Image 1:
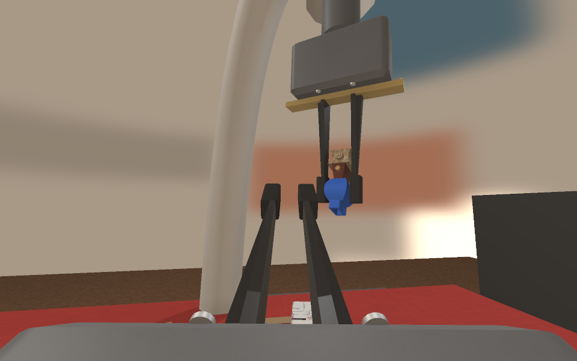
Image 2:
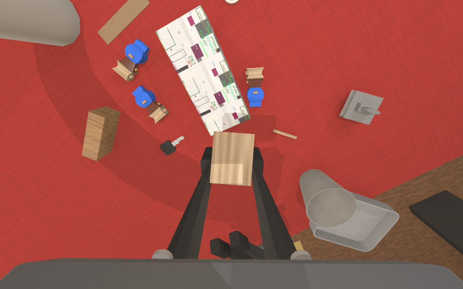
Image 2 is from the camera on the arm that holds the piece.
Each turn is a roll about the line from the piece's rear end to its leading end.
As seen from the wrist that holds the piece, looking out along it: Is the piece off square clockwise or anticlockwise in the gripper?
Clockwise
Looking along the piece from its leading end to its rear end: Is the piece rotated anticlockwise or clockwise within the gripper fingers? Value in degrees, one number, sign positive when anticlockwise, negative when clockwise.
4
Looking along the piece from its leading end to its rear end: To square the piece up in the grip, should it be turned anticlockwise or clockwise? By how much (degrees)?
4 degrees clockwise
